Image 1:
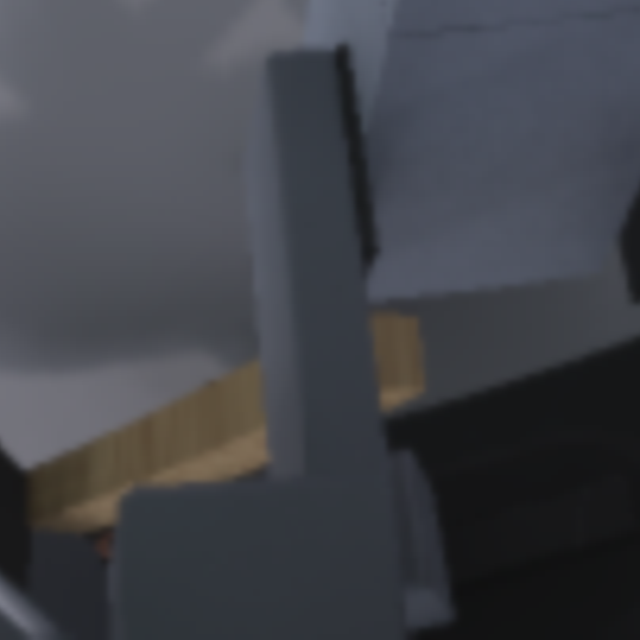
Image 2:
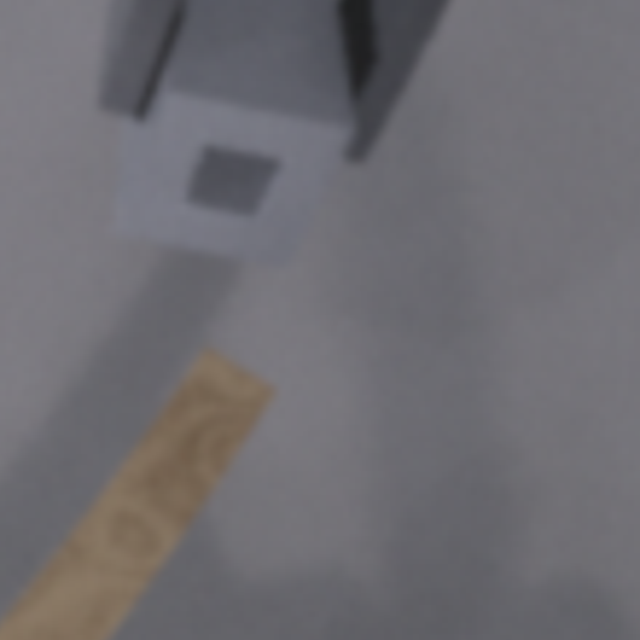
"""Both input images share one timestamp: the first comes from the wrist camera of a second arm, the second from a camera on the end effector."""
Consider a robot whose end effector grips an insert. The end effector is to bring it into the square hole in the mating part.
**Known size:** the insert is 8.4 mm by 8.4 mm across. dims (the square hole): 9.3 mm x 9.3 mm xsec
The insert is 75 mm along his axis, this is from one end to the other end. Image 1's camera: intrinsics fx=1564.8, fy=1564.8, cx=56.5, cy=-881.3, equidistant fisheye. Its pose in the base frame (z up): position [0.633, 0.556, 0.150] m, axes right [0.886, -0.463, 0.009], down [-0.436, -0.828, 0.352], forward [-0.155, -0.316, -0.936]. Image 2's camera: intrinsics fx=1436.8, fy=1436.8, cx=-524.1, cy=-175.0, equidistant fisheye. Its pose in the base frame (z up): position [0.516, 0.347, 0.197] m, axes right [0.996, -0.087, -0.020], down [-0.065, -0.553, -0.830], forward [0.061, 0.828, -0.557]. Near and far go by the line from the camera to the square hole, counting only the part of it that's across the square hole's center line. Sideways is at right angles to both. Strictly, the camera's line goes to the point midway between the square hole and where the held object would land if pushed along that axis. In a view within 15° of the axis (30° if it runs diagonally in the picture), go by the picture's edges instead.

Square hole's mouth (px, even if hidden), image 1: (441,182)
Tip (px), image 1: (385,350)
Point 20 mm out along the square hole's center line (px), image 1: (405,293)
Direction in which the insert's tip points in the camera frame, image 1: [0.43, -0.80, -0.41]
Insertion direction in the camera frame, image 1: [0.00, -0.95, -0.31]
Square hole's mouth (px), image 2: (232,185)
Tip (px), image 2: (229,389)
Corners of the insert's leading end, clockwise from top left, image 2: (206,346), (277,389), (250,431), (183,389)
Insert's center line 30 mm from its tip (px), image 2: (63,621)
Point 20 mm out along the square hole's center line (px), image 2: (232,315)
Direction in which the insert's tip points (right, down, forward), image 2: [0.73, -0.47, 0.49]
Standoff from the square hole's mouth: 30.8 mm
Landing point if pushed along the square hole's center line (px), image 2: (231,178)
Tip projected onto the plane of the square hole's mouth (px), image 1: (438,191)
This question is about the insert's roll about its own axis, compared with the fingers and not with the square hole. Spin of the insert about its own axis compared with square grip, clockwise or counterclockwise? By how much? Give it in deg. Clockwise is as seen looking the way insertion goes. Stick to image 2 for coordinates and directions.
Counterclockwise, 10°
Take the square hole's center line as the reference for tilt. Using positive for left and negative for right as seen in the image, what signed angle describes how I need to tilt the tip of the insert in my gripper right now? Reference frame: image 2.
27°
